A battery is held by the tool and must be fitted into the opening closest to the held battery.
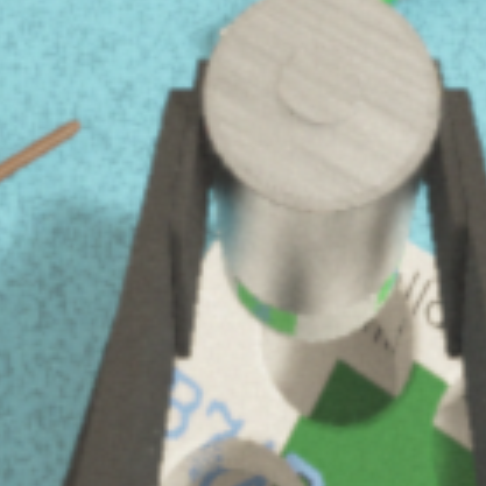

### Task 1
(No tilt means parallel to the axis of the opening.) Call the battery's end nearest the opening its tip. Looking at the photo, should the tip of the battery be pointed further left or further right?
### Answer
It should be pointed further left.
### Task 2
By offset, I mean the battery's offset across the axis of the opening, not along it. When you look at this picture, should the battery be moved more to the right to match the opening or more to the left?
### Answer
right
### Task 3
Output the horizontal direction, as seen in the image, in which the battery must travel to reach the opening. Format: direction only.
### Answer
right
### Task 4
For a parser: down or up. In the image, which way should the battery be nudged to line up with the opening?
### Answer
down
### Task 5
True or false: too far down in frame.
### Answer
False
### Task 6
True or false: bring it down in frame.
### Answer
True
